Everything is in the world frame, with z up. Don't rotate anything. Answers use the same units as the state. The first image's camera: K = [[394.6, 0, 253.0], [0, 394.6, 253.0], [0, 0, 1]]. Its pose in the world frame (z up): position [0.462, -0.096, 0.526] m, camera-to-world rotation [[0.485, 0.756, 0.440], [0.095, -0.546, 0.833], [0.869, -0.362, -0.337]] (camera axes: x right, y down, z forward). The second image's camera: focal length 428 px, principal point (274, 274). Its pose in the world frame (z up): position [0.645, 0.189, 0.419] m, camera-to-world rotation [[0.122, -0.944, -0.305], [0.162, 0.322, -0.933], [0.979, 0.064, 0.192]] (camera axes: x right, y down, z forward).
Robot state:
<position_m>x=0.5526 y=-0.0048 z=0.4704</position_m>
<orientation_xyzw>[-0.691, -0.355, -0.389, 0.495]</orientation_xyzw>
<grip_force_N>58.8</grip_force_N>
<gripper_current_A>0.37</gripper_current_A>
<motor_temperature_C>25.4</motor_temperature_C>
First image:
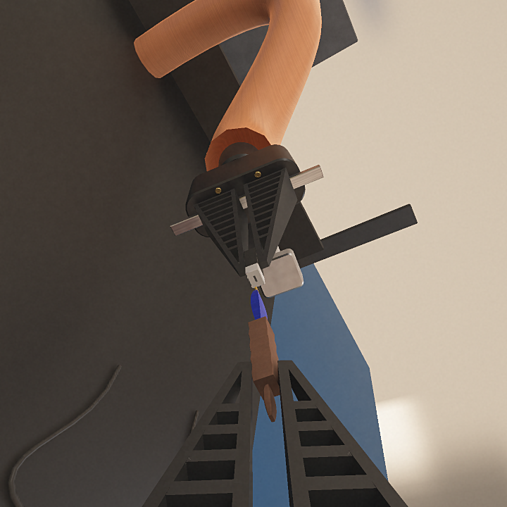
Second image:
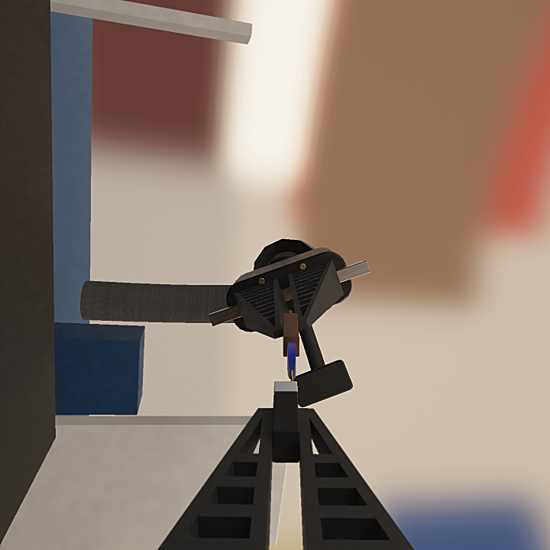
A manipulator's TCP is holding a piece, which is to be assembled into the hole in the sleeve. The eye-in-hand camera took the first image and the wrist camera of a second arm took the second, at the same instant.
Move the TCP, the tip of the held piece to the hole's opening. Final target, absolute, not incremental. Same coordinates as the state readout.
x=0.5623 y=0.0186 z=0.4620
